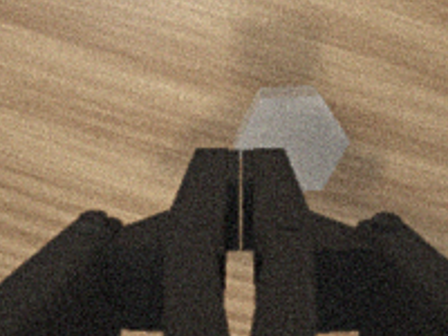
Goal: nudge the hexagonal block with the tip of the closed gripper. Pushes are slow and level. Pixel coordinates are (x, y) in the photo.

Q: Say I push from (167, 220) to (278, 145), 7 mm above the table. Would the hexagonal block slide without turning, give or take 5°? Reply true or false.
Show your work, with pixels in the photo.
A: In the photo, it goes mostly right.
The center of mass is at (290, 138).
The push's line passes through the center of mass.
Pushing right, through the center of mass, slides it with almost no turn.
Answer: true
